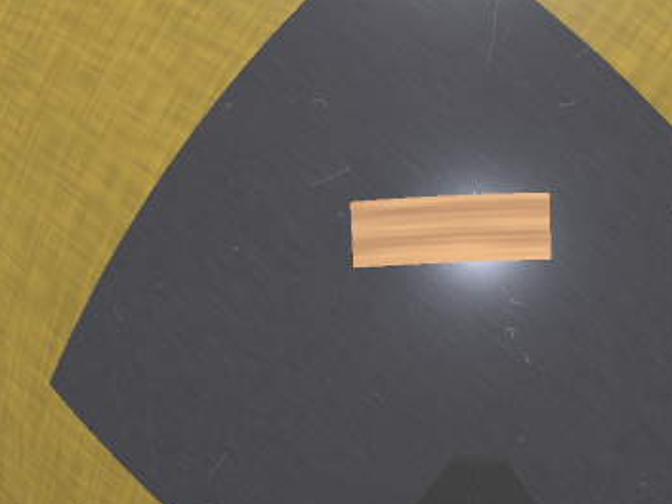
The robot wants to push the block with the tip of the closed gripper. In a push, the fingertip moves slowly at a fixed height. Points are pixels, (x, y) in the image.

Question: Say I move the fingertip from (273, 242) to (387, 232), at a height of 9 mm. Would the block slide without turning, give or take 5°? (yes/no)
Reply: yes
